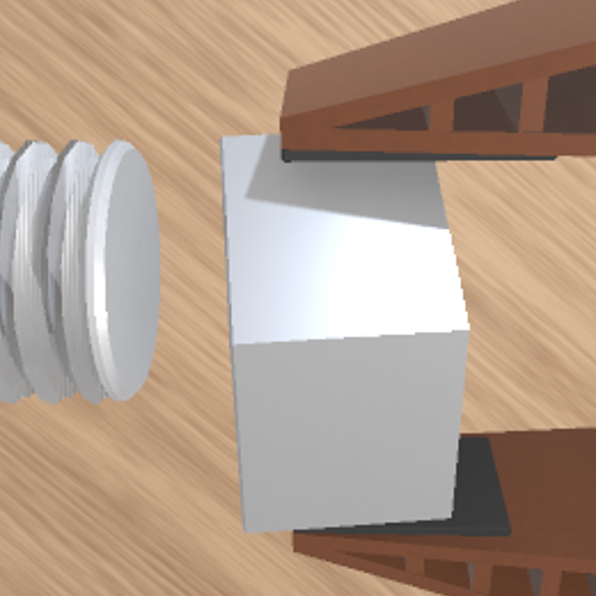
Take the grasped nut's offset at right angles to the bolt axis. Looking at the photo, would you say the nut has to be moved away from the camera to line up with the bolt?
No
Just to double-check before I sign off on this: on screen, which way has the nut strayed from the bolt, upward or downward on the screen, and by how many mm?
Downward, 5.6 mm
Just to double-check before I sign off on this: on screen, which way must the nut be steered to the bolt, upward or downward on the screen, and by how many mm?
Upward, 5.6 mm
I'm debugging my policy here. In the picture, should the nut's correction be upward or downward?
Upward
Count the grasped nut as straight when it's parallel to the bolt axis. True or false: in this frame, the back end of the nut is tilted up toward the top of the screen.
True
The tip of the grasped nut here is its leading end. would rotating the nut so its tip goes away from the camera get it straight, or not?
yes
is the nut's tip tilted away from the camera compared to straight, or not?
no
